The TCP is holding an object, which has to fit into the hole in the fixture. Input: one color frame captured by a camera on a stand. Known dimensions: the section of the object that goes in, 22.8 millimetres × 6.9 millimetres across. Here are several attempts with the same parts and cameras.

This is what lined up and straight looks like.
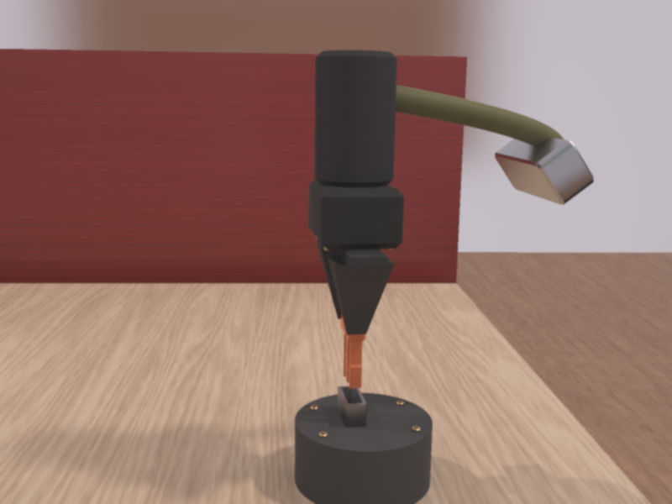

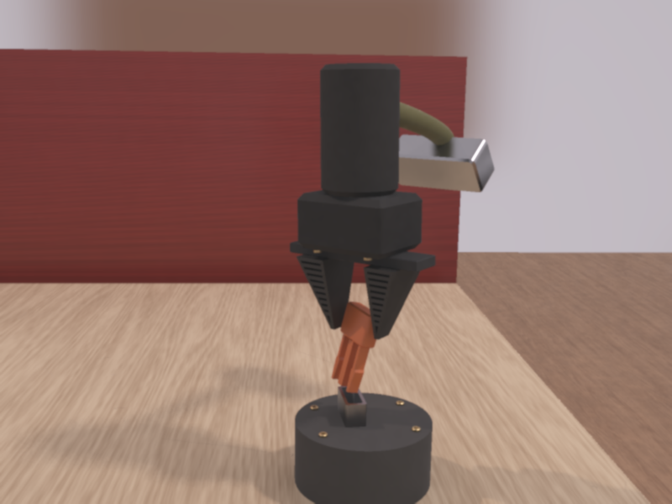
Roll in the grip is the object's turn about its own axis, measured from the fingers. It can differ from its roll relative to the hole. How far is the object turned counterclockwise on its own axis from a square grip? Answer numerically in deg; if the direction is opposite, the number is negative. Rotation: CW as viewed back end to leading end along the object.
-23
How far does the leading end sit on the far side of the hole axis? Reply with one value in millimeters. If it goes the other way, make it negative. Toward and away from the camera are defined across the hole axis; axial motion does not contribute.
6.7
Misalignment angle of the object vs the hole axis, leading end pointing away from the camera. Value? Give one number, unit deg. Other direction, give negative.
-3
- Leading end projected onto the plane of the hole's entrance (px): [344, 390]

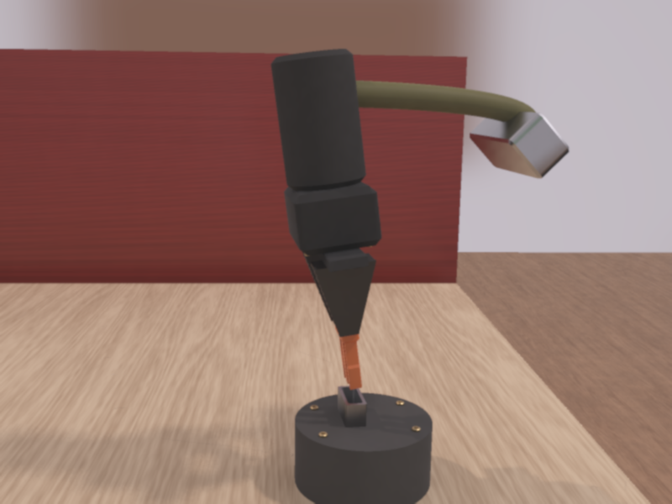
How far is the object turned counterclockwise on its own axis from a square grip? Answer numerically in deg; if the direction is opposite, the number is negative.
0
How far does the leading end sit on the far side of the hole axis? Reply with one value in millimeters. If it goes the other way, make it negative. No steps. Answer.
-2.3
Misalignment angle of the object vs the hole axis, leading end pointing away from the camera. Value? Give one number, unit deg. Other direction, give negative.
1
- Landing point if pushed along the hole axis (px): [352, 396]

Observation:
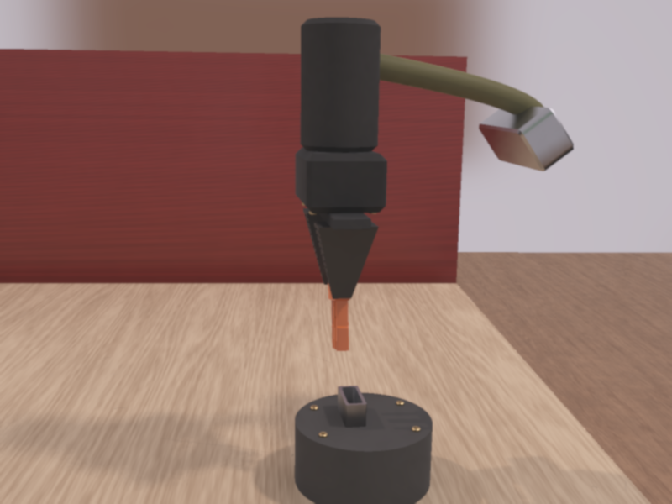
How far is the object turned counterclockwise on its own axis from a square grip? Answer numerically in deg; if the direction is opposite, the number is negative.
-1
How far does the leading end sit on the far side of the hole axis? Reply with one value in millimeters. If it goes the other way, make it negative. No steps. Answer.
3.6
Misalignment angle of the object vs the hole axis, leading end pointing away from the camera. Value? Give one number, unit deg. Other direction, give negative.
-14
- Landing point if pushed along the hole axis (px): [339, 392]

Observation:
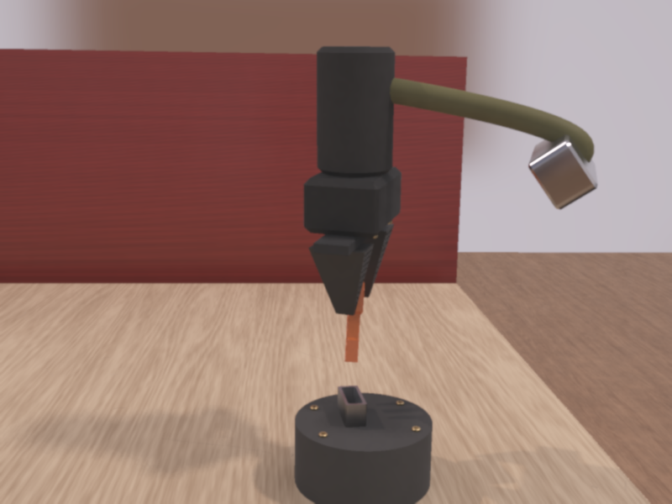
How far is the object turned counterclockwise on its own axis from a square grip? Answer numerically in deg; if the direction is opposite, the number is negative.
19
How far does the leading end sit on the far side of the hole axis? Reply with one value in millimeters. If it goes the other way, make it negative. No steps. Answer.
14.1
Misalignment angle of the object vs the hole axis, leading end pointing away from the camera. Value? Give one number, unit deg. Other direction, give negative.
-20
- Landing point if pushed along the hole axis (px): [350, 385]

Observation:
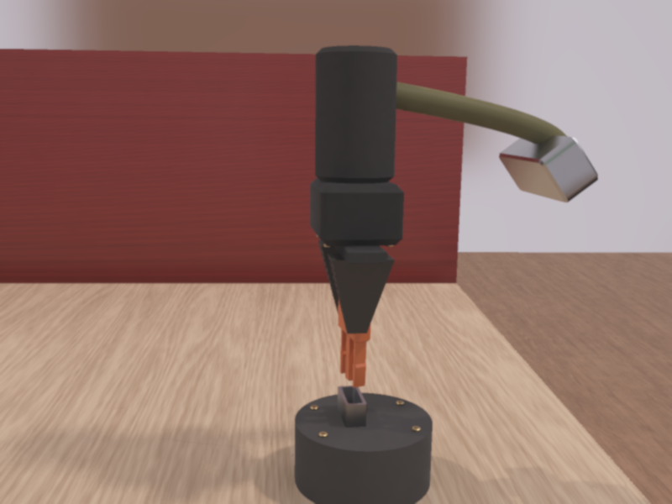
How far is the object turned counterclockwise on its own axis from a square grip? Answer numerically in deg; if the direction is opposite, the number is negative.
15
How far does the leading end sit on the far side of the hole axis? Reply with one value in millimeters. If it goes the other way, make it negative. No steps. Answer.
-0.6
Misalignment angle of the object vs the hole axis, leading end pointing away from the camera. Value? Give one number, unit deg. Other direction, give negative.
5
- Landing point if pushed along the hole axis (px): [352, 395]

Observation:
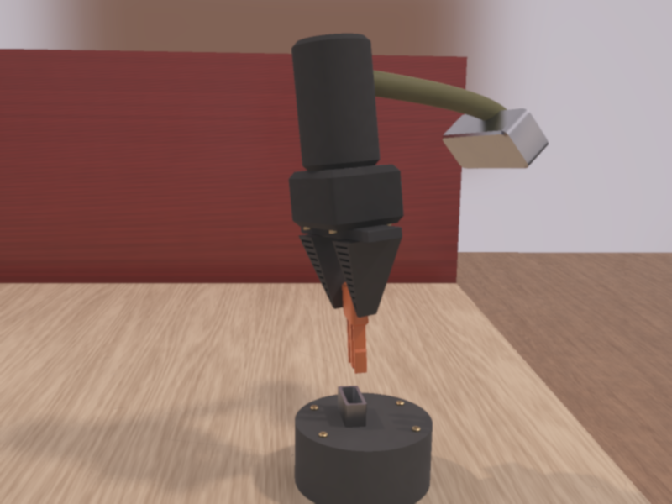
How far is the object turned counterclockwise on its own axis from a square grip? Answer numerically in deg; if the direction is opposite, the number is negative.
-16
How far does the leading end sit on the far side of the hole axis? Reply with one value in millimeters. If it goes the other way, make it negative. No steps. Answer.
1.1
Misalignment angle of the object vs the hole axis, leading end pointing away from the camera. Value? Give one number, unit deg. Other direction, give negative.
-1
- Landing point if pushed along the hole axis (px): [356, 394]

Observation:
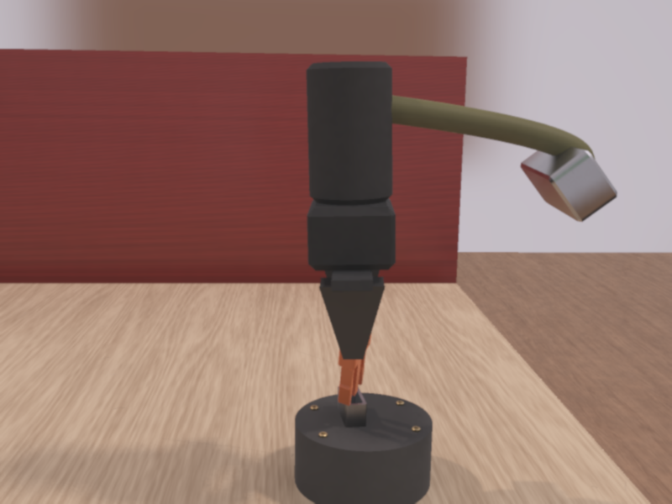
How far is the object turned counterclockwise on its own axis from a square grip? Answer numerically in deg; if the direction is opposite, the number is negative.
-20
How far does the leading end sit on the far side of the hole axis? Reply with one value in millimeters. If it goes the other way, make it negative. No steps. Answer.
-6.3
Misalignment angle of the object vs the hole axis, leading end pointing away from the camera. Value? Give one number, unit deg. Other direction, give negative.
21
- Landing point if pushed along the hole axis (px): [350, 399]
